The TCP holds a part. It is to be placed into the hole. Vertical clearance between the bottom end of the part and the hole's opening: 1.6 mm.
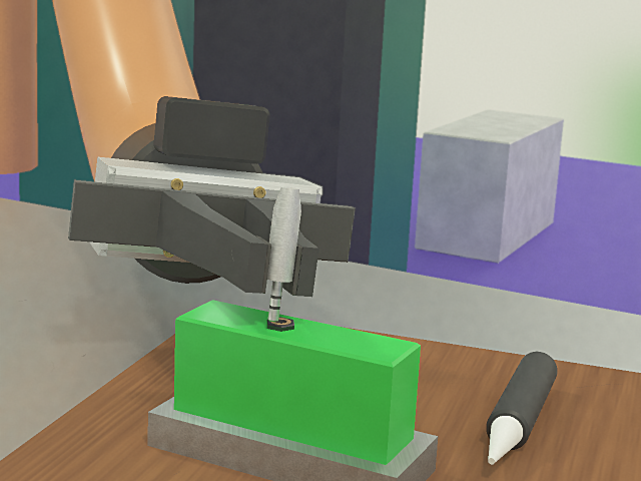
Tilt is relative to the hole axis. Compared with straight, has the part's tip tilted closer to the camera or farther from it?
Closer to the camera.
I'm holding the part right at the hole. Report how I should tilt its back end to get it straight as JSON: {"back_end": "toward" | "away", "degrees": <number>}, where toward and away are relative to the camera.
{"back_end": "toward", "degrees": 7}
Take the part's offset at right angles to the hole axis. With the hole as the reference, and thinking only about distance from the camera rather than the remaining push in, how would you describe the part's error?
Closer to the camera than the target
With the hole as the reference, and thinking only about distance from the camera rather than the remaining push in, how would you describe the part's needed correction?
Further from the camera
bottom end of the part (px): (273, 321)
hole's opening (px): (280, 321)
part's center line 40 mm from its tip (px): (288, 200)
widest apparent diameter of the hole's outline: 13 px
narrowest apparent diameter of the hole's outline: 4 px
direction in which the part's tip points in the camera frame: [-0.13, 0.98, 0.14]
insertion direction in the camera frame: [-0.05, 0.96, 0.26]
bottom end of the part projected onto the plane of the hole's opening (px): (272, 325)
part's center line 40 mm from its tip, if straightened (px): (277, 201)
